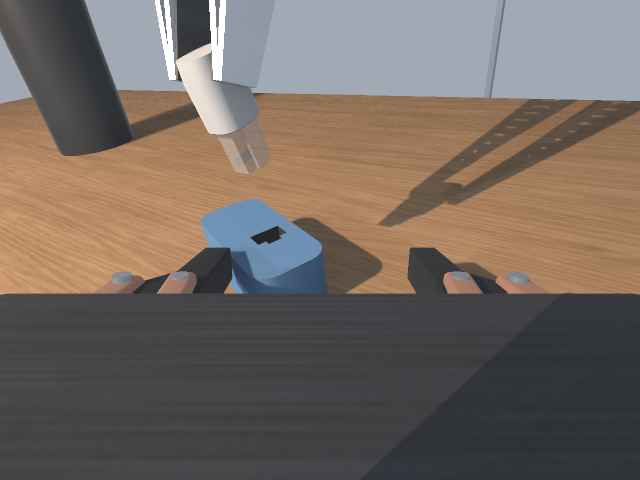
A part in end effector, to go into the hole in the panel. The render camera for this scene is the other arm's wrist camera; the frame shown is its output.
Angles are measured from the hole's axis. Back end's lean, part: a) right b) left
b

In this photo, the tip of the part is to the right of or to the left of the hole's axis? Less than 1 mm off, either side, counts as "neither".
neither

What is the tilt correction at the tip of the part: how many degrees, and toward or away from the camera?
6° toward the camera

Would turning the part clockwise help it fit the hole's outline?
Yes.

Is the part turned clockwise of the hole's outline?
No.

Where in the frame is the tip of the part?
(253, 164)

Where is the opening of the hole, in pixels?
(268, 234)

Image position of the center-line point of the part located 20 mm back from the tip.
(227, 107)

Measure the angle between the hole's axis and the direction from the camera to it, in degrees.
60

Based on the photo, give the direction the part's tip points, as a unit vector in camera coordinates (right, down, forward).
[0.27, 0.72, 0.64]

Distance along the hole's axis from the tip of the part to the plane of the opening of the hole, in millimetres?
28 mm

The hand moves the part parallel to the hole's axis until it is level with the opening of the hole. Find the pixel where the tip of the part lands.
(268, 235)

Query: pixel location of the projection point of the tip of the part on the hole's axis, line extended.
(253, 163)
